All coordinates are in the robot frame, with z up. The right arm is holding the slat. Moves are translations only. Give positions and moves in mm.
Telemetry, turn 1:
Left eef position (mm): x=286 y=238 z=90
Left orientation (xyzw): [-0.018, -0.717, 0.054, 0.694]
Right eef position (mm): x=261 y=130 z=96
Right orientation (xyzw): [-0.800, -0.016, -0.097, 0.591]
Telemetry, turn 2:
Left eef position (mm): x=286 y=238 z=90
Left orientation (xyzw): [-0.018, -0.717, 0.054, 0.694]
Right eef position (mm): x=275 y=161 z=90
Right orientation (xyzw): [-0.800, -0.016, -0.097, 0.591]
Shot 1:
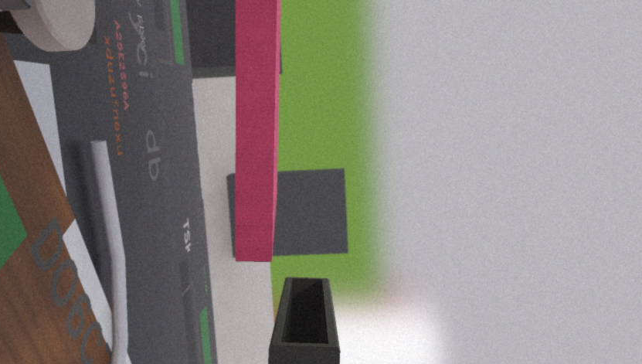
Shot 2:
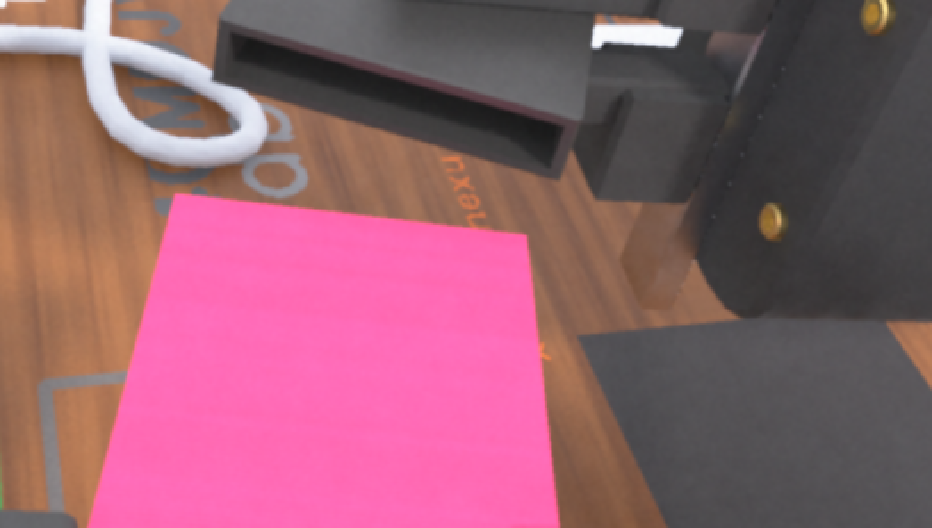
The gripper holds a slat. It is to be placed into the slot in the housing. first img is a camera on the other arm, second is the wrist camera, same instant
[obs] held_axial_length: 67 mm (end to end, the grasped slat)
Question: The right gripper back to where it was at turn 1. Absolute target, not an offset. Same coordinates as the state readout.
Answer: x=261 y=130 z=96
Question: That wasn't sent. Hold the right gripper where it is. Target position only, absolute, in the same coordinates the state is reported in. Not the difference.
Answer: x=275 y=161 z=90
